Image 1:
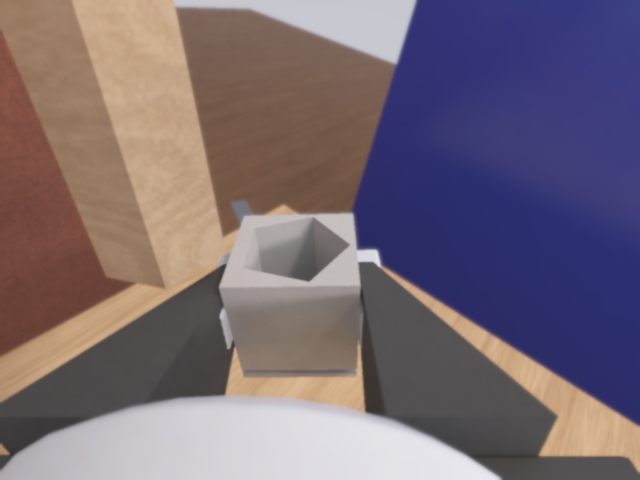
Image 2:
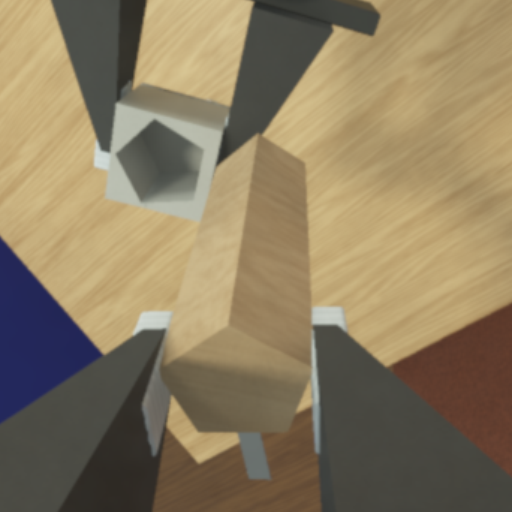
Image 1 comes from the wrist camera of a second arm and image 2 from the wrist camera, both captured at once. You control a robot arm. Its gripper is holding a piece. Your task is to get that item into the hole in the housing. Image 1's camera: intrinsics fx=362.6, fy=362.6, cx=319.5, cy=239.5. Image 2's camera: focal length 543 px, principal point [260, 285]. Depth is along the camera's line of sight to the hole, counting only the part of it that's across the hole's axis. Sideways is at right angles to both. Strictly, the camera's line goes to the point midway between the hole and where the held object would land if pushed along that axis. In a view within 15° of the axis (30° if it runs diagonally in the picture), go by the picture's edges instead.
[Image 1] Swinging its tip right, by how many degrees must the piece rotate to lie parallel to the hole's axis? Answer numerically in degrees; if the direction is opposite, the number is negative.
1
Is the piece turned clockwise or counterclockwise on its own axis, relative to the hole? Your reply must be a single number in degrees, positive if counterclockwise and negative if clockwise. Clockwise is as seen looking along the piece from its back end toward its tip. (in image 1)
1
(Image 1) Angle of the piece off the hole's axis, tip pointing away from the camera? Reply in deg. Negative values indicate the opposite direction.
-5
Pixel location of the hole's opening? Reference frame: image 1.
[294, 245]
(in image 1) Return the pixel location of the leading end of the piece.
[169, 255]
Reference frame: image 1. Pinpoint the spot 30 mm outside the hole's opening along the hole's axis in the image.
[283, 135]
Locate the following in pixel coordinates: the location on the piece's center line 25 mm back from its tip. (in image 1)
[140, 160]
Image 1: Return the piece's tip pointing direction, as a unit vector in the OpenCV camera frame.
[0.04, 0.86, 0.51]
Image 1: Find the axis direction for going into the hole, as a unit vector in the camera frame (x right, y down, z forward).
[0.04, 0.81, 0.59]
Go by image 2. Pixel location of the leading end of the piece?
[261, 178]
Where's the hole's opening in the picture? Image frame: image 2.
[161, 166]
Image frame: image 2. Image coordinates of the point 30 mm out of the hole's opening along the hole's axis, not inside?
[140, 200]
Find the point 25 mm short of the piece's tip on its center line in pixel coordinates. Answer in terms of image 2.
[257, 215]
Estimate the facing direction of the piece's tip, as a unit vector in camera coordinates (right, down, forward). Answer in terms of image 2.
[0.05, -0.57, 0.82]
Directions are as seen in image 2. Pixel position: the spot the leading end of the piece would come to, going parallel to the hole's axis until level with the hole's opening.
[261, 177]
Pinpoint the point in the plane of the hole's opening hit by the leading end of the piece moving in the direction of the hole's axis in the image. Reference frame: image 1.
[170, 259]
